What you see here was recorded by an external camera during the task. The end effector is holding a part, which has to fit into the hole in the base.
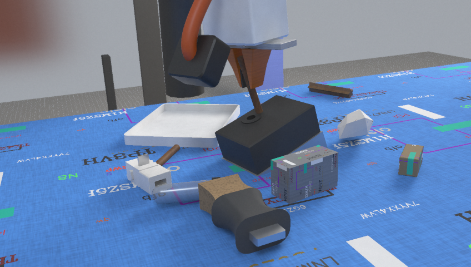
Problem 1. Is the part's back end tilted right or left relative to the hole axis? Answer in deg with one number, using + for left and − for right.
2
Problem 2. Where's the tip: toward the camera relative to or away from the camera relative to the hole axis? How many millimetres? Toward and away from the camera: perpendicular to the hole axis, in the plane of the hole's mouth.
Can't tell exactly from this view: somewhere between 0 mm and 11 mm away. I'd look again from closer, or from another side.
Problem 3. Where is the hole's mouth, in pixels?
(251, 117)
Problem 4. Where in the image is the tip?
(259, 112)
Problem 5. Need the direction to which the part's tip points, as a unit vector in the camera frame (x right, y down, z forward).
[0.32, 0.86, 0.41]
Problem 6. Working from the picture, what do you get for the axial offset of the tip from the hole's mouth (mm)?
0 mm
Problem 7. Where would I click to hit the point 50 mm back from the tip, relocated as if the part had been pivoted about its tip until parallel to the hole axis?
(247, 70)
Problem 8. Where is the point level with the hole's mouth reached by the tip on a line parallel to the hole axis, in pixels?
(259, 112)
